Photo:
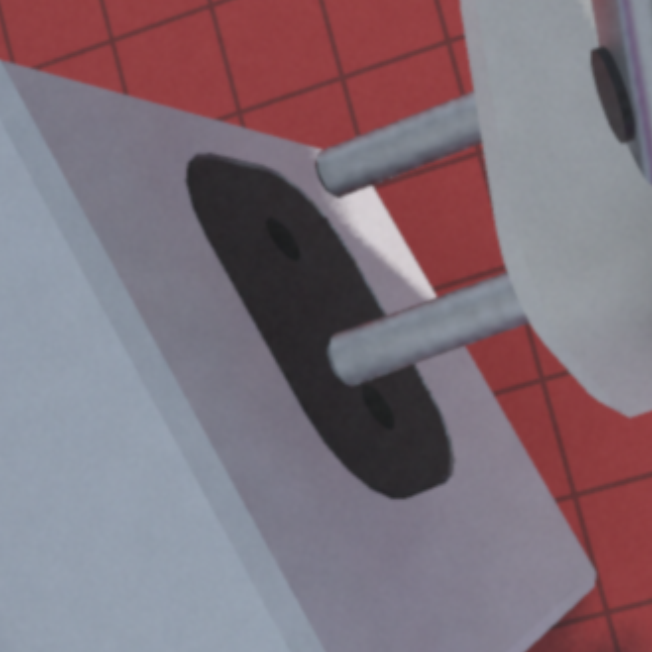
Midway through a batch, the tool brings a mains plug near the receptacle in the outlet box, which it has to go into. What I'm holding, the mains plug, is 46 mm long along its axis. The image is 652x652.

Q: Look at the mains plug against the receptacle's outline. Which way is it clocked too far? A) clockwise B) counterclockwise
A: A

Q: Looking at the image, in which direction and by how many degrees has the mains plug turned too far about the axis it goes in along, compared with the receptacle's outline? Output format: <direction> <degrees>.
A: clockwise 28.6

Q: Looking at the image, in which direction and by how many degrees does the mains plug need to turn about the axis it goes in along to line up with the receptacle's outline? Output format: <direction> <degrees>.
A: counterclockwise 28.6

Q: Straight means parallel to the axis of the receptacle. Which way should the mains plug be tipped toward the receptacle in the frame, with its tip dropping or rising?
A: dropping

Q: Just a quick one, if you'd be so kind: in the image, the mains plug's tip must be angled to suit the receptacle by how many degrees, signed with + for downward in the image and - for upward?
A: +11.9°

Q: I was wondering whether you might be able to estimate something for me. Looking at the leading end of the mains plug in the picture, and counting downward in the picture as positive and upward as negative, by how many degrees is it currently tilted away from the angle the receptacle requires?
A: -11.9°

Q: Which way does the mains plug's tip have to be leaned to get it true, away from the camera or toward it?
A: Toward

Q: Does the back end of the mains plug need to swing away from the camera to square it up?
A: Yes

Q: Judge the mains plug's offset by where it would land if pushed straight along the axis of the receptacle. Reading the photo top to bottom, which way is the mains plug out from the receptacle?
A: Toward the top

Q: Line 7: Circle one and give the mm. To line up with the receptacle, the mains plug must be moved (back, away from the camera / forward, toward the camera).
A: Back, away from the camera, 16 mm
